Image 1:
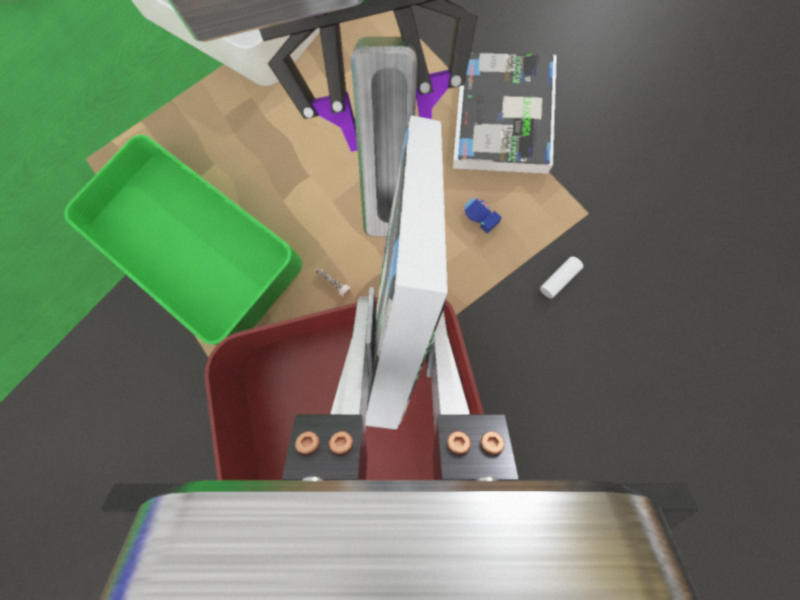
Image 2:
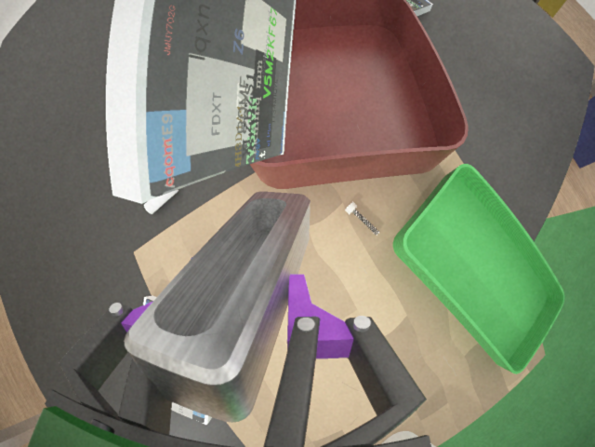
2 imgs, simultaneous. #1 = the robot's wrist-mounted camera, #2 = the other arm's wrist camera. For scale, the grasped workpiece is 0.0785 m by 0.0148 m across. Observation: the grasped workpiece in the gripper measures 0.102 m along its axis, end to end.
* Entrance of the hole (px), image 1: (390, 155)
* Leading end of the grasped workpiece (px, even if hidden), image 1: (408, 198)
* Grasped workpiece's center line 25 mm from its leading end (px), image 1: (406, 228)
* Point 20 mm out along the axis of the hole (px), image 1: (389, 173)
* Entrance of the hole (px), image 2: (238, 242)
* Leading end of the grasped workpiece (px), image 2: (221, 166)
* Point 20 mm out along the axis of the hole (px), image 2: (232, 182)
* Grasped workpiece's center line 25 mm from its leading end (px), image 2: (223, 92)
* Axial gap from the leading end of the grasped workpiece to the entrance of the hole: 21.8 mm
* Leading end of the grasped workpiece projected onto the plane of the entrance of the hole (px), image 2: (227, 223)
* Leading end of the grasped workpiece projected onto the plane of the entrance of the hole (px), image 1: (408, 177)
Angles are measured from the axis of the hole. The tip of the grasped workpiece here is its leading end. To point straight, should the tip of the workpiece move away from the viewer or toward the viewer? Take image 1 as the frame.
away
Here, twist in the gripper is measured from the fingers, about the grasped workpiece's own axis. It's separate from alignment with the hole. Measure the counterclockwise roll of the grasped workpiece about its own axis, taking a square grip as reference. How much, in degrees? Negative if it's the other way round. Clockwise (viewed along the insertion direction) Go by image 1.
-10
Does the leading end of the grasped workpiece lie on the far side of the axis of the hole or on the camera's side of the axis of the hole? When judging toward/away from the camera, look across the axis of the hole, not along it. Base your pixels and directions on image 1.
Far side
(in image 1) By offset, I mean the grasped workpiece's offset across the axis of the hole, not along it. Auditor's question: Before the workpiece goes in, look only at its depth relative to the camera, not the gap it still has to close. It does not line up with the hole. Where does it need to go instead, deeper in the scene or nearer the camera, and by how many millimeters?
Nearer the camera, 11.7 mm
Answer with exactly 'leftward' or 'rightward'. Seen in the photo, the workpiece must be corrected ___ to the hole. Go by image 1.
leftward
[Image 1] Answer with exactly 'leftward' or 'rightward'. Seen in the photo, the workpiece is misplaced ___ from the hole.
rightward
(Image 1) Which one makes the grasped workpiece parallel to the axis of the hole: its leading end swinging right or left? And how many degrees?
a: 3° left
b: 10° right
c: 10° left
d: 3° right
a
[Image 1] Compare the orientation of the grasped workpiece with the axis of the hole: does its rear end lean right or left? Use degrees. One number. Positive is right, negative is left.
-3
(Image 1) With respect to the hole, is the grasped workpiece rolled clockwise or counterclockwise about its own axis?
Clockwise
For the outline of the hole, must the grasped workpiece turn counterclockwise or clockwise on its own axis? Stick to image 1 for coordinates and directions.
Counterclockwise
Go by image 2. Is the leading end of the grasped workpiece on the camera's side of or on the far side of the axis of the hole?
Far side
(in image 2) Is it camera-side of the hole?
No.
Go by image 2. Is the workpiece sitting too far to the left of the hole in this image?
Yes
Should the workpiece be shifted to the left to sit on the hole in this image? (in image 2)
No
